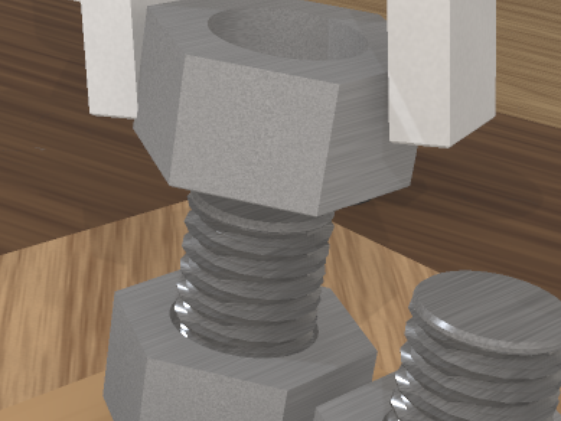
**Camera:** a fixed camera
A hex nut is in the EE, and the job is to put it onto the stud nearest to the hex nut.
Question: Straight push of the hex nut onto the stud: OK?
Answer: Yes. It's lined up and straight, so push it straight on.
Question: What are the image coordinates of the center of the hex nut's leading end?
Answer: (268, 158)
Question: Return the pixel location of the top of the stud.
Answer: (263, 194)
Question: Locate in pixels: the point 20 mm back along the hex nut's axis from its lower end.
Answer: (287, 35)
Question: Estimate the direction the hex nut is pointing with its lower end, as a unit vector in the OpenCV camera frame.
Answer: [-0.11, 0.90, 0.42]
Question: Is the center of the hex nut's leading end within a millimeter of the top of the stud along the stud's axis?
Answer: No
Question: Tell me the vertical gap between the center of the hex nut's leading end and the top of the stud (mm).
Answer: 6.1 mm
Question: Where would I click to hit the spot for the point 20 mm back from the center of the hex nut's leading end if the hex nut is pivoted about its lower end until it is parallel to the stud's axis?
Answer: (287, 35)
